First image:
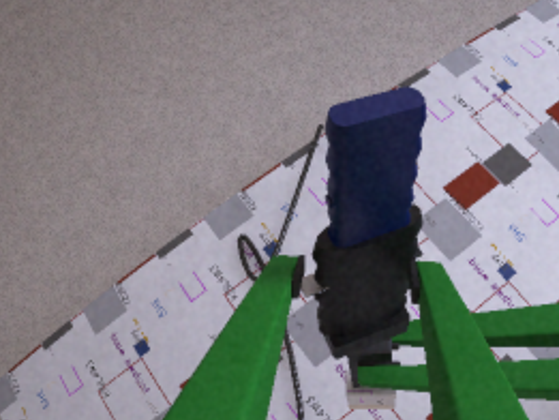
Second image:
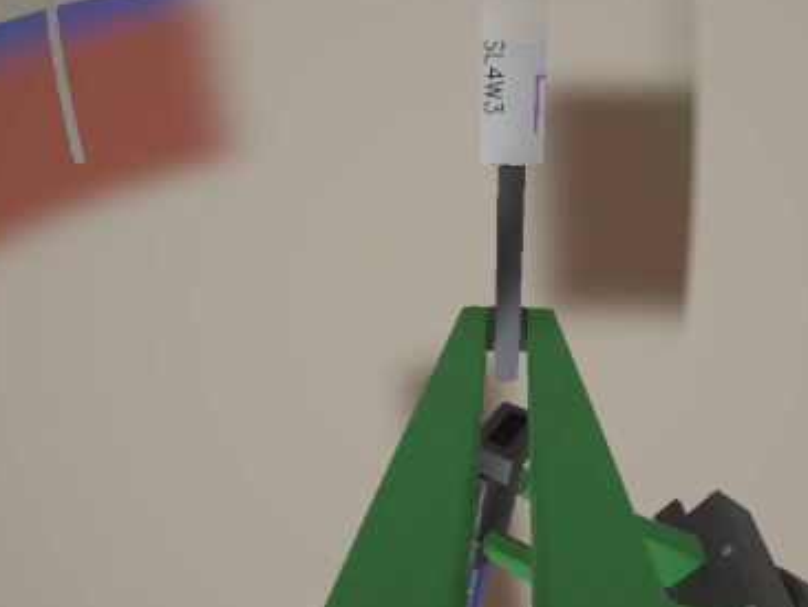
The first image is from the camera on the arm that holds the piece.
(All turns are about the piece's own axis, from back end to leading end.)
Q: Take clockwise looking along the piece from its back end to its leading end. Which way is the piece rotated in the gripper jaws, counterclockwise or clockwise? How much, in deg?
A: counterclockwise, 26°
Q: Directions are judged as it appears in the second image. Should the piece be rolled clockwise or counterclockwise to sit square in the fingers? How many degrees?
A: counterclockwise, 26°
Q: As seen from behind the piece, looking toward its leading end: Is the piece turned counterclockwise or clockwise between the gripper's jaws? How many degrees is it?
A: counterclockwise, 26°
